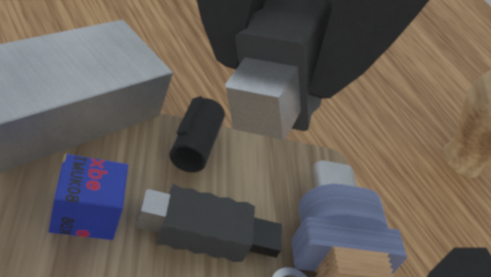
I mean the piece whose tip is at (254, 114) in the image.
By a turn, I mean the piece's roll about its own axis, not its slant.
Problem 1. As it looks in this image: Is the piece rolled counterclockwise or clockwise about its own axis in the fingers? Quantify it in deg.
counterclockwise, 12°

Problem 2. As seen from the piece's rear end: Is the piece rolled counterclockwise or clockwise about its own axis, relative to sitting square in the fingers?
clockwise

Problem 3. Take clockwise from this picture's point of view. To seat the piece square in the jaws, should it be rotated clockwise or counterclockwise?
clockwise

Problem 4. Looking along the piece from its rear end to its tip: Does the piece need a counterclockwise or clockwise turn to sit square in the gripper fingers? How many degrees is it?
counterclockwise, 12°
